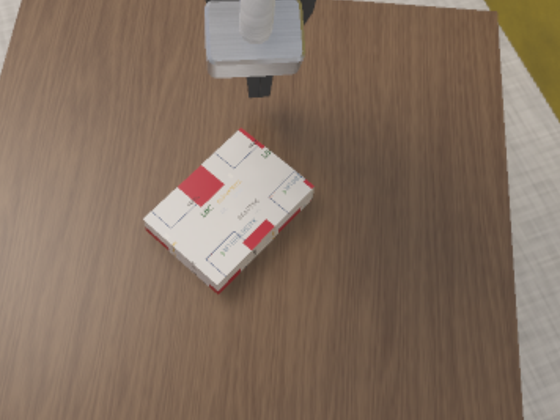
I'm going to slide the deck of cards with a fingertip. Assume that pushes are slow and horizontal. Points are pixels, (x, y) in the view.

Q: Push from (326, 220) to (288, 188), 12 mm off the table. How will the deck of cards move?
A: It slides, and turns counterclockwise by about 20° (seen from above).
